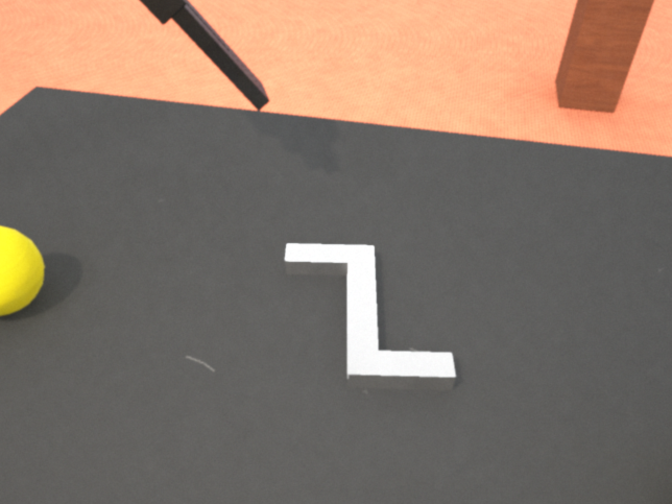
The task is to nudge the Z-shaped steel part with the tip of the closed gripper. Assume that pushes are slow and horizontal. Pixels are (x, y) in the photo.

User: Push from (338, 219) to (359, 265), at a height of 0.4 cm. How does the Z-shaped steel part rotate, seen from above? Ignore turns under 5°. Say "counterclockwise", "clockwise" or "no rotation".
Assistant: no rotation
